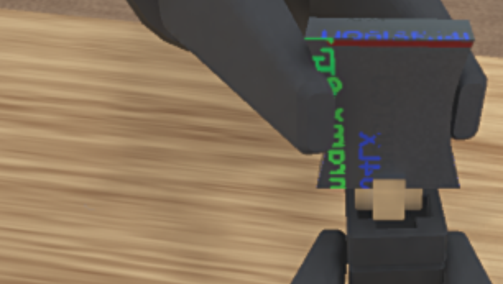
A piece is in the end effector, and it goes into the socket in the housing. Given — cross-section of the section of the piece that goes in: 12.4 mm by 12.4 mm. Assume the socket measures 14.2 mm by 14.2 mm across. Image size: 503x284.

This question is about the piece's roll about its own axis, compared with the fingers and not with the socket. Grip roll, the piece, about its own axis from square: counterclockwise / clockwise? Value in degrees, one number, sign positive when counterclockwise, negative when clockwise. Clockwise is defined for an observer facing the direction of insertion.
-20
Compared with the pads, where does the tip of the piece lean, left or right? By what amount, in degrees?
5 deg right
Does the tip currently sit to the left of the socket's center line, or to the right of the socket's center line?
Left
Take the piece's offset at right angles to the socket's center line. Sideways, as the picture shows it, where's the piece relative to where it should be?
Too far left
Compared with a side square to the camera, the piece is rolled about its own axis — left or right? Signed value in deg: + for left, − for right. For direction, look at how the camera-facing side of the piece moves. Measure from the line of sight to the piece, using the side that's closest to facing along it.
-1
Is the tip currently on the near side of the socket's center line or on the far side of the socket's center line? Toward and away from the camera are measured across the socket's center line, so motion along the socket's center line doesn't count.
Near side
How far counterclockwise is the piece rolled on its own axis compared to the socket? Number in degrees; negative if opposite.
-3
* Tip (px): (388, 202)
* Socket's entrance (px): (394, 206)
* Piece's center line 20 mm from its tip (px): (389, 105)
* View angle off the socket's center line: 56 deg
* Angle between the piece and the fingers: 90 deg
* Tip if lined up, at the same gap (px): (394, 195)
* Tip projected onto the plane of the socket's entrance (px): (387, 213)
